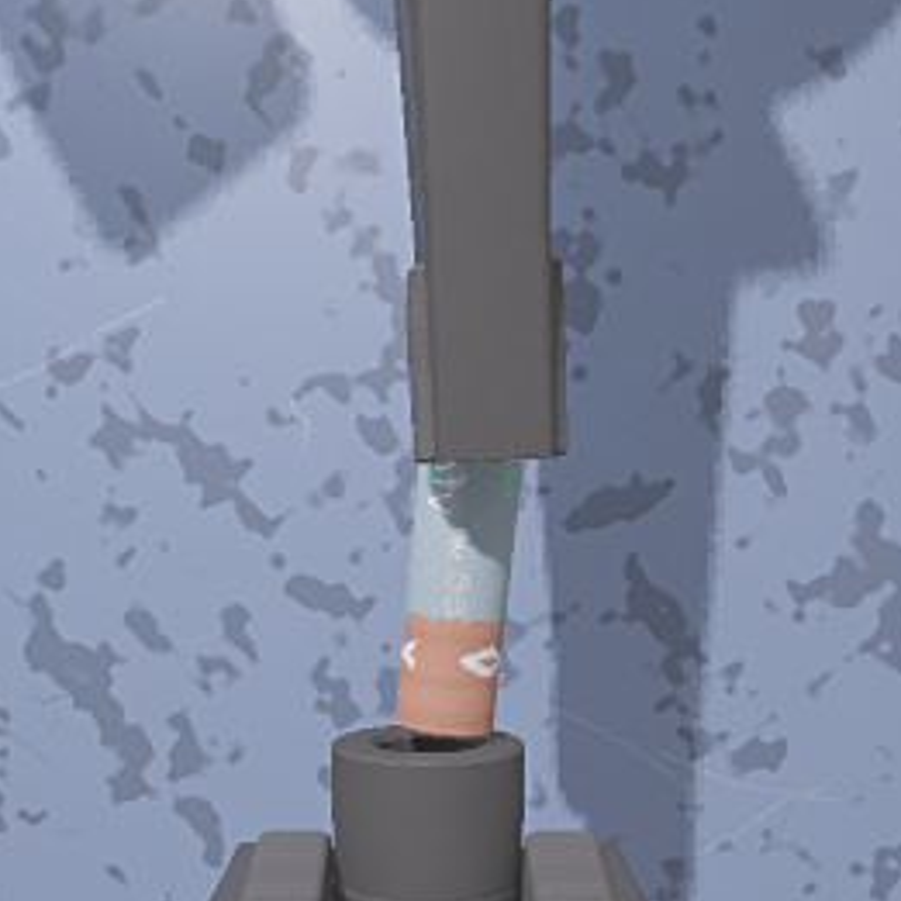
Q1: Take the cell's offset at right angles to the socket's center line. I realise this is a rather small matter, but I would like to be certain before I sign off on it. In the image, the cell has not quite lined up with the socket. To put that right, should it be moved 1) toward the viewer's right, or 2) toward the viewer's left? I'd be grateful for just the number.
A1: 2
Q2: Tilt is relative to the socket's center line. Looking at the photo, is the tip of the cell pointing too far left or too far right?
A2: It's pointing too far left.
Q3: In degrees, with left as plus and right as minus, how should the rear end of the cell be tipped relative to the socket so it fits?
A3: +5.7°
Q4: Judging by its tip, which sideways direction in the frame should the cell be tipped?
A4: Right
